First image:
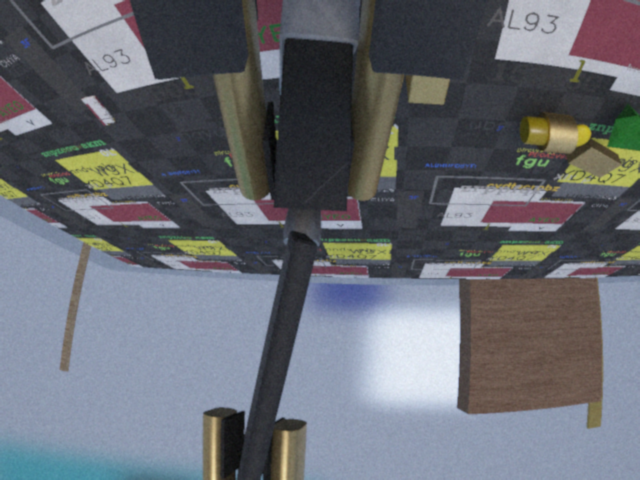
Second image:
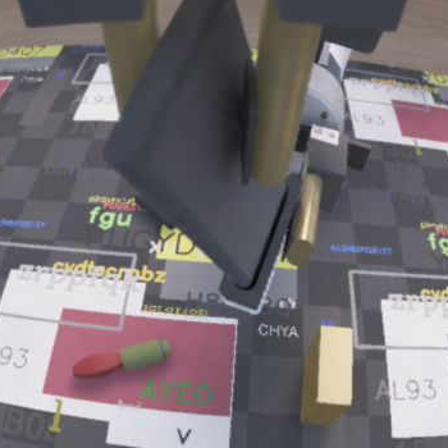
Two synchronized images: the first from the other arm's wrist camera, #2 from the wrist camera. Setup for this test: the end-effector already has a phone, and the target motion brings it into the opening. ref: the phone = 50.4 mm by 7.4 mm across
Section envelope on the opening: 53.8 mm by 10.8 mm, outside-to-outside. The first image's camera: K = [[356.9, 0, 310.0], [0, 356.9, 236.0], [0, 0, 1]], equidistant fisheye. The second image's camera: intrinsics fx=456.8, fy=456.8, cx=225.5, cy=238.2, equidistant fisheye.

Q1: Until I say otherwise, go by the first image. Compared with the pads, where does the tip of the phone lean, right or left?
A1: Right
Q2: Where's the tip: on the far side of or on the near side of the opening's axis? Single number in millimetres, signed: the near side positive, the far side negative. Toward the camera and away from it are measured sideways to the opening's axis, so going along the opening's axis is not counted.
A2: -1.5
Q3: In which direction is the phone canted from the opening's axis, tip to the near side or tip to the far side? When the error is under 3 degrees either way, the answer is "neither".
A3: neither
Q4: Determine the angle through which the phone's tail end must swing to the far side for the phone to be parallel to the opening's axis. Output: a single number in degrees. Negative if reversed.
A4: 2
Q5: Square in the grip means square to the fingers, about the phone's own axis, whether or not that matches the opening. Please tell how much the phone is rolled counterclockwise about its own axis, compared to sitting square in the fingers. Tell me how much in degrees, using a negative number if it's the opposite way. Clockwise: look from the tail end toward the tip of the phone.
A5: -22
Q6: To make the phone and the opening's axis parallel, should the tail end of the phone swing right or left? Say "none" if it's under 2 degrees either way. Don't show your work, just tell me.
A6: Right
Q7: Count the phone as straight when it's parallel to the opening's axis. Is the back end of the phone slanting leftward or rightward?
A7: It slants leftward.
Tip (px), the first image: [301, 235]
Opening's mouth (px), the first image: [303, 208]
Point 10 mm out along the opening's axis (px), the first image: [302, 237]
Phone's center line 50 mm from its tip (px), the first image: [272, 364]
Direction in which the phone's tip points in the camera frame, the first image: [0.23, -0.97, -0.05]
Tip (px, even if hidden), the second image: [261, 232]
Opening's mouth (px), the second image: [262, 234]
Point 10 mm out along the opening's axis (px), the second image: [262, 229]
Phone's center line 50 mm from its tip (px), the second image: [239, 189]
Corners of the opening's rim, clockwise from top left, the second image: [270, 177], [292, 185], [252, 293], [230, 285]
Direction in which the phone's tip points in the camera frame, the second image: [0.22, 0.28, 0.94]
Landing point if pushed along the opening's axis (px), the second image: [260, 237]
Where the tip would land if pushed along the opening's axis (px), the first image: [303, 208]
